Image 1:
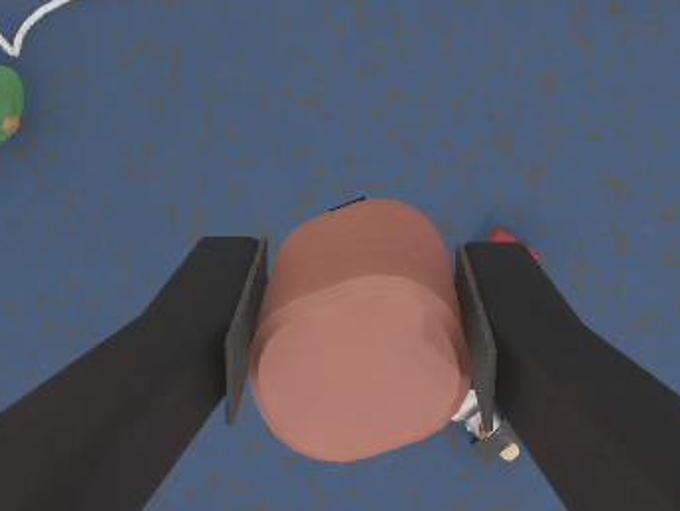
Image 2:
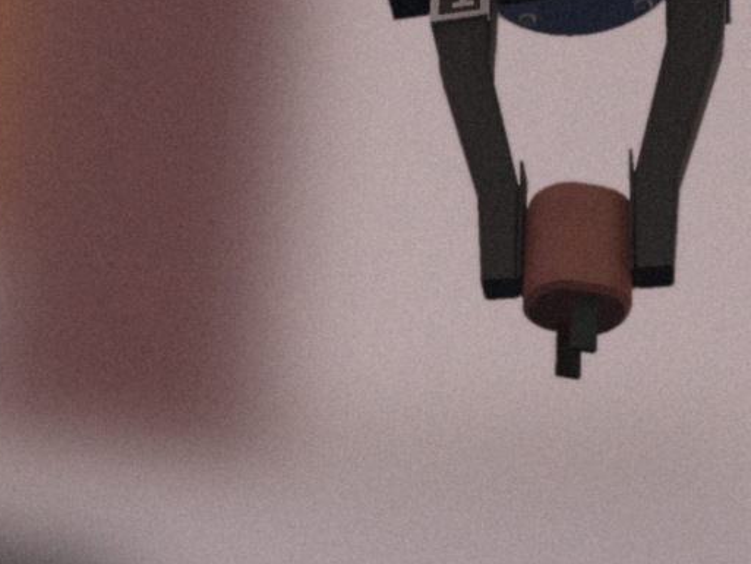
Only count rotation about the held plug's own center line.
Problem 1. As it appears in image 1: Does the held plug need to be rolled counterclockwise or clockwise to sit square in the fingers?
clockwise
